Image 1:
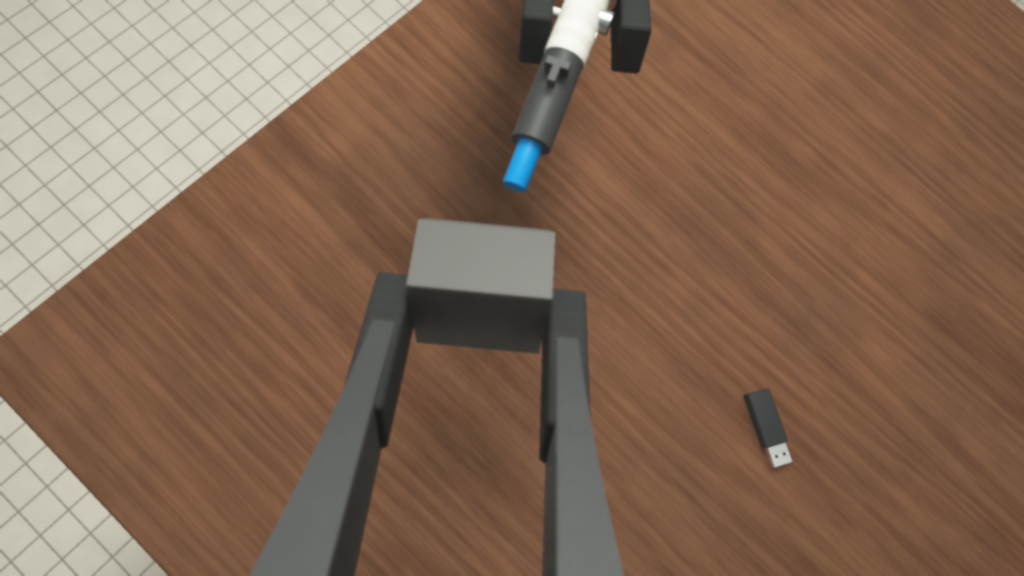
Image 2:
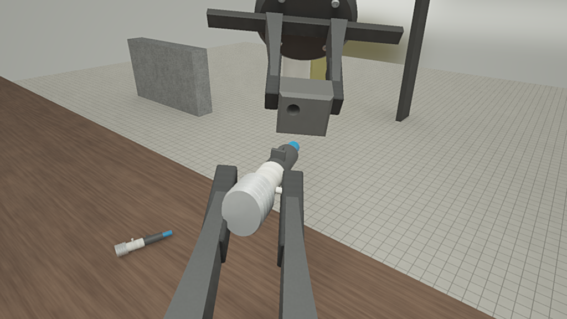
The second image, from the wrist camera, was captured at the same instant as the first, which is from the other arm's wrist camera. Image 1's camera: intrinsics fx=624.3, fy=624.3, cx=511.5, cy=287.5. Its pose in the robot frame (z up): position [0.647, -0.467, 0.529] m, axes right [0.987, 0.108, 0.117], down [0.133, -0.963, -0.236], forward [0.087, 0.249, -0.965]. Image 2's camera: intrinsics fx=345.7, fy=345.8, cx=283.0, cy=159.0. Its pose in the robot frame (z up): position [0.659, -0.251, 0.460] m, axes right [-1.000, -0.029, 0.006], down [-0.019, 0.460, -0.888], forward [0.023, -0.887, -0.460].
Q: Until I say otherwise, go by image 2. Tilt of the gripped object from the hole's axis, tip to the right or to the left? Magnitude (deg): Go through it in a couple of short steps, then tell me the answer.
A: Tip at (293, 146)
50 mm back along its center line: (260, 189)
If it were straight, that would be at (292, 230)
The difference has a component of 31.7 px to the left
At about 2.67 px/mm, that's 31.7 / 2.67 = 11.9 mm
Its rear end leans asin(11.9 / 50) = 14° that way, so its tip points to the right
=> right, 14 degrees

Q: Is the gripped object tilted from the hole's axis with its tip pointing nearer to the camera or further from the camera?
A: further

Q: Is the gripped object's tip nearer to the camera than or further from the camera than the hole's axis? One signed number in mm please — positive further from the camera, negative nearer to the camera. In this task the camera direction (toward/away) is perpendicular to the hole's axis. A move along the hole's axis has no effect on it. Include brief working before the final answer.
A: Image 2: tip at (293, 146), hole at (293, 109)
Image 1: tip at (514, 186), hole at (513, 246)
Let g be the gap along the axis, d the offset away from image 2's camera, and s the offset to the right in image 2
s ≈ 0.4 mm
In image 2 it looks 18.0 mm out along the axis: 0.56 g + 0.83 d = 18.0
In image 1 it looks 14.5 mm out along the axis: 0.84 g - 0.54 d + 0.06 s = 14.5
Solving: g = 21.7 mm, d = 7.0 mm
=> 7.0
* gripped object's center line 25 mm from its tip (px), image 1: (549, 97)
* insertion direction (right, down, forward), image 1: [-0.07, 0.87, -0.49]
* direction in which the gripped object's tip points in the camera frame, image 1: [-0.35, 0.92, -0.15]
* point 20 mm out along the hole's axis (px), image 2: (292, 133)
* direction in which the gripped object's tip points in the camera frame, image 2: [0.27, -0.34, 0.90]
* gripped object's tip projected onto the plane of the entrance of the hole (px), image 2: (293, 120)
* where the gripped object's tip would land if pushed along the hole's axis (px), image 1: (507, 262)

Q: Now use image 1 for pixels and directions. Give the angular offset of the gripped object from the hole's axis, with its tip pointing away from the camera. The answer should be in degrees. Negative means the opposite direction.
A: 20
